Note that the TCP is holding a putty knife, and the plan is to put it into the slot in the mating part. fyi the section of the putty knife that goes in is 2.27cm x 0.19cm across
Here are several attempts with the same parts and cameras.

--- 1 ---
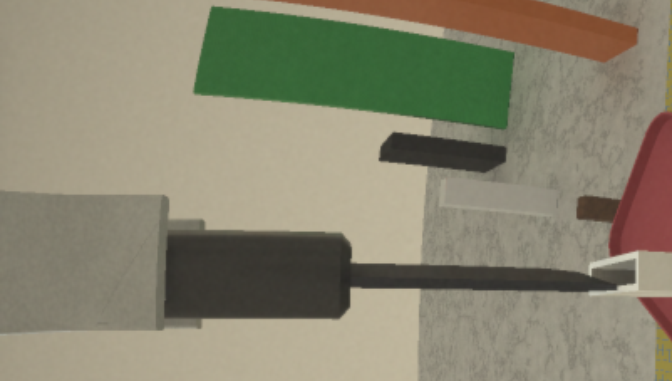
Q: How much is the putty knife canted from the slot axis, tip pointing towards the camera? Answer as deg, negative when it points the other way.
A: -3
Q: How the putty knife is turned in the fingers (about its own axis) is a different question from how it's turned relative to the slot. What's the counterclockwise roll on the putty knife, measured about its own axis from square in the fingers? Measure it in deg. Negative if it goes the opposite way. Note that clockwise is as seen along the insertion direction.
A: -11
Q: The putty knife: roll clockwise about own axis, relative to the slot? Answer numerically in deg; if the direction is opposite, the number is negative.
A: 11
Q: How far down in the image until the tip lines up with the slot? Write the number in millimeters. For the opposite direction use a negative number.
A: -1.1
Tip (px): (596, 280)
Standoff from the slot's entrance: 0.8 mm

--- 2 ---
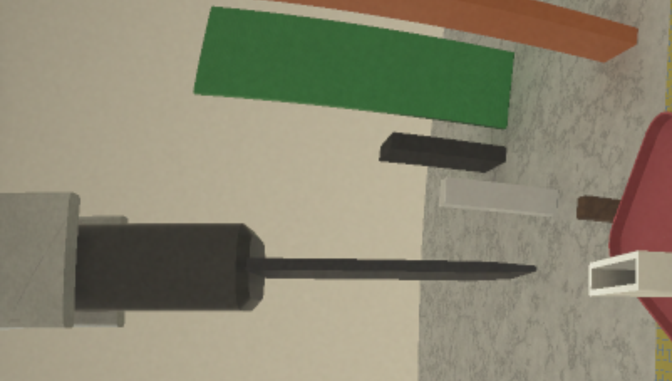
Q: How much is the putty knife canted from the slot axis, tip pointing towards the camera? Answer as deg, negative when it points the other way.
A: 0
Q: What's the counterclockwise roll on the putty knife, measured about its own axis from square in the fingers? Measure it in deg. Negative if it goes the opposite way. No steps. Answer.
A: 0
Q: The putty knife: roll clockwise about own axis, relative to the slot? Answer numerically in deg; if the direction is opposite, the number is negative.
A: 0
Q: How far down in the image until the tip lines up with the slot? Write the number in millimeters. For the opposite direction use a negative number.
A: 0.0
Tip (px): (522, 273)
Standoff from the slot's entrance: 18.2 mm

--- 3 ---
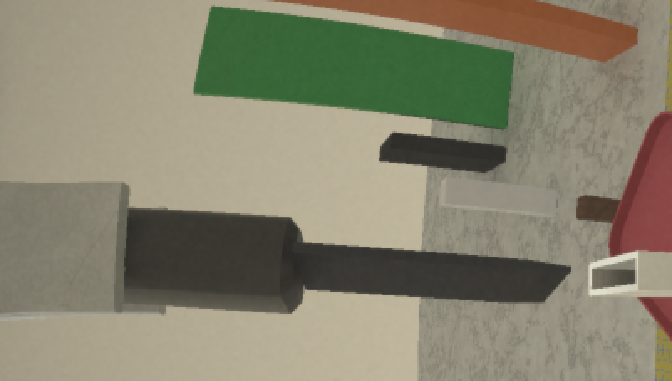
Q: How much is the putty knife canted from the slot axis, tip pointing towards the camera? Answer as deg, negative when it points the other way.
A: 2
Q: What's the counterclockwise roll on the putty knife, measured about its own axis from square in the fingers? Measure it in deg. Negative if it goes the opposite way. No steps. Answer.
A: 13
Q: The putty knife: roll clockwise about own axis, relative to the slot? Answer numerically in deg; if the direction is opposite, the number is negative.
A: -13
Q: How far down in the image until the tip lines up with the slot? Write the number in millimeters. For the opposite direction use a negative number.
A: -2.4
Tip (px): (556, 286)
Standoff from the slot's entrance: 10.6 mm

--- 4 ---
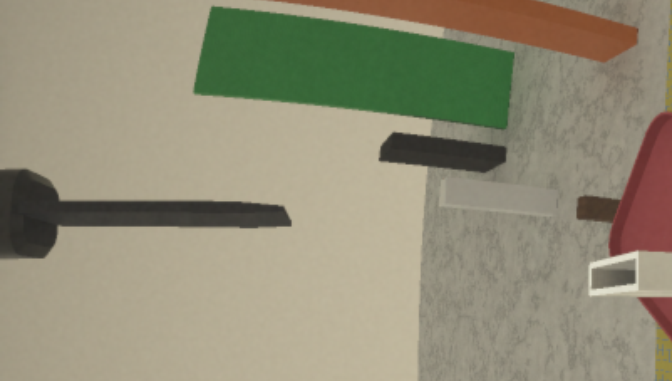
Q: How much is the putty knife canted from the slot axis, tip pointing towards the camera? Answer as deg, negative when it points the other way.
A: -3
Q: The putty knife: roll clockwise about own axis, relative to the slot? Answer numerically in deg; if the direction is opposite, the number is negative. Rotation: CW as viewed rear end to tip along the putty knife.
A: 2
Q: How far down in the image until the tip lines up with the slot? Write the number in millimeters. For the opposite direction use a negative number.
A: 9.3
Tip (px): (287, 216)
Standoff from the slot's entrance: 63.2 mm

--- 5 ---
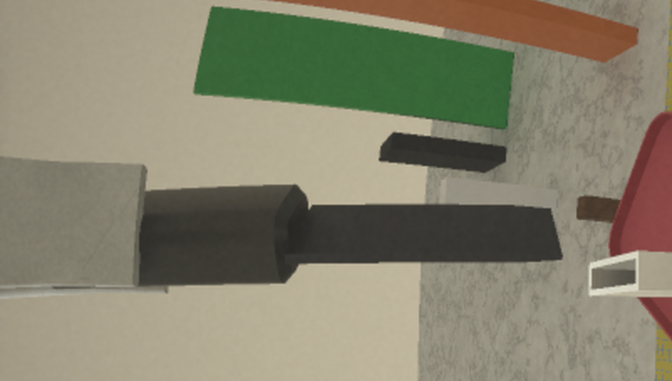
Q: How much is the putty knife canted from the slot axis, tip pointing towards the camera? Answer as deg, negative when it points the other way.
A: 8
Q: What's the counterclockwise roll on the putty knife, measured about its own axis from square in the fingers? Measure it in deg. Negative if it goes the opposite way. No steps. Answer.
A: -31
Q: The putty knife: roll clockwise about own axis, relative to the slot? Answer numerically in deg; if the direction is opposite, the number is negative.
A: 32
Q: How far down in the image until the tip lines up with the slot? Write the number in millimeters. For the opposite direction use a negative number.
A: 8.0
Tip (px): (556, 232)
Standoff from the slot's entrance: 11.8 mm

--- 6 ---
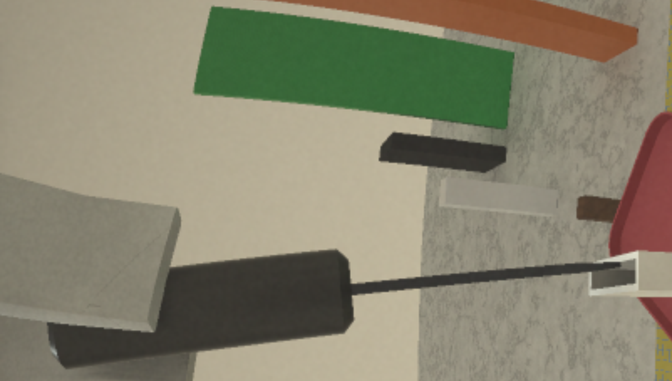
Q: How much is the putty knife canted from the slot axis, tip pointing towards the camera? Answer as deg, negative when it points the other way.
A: -4
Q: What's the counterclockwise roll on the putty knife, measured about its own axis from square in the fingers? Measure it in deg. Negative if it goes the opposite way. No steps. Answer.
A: -30
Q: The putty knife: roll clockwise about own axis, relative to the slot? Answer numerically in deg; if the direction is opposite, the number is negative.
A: 2
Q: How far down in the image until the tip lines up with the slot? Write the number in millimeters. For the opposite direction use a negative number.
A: 1.6
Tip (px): (598, 266)
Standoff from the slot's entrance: 1.0 mm
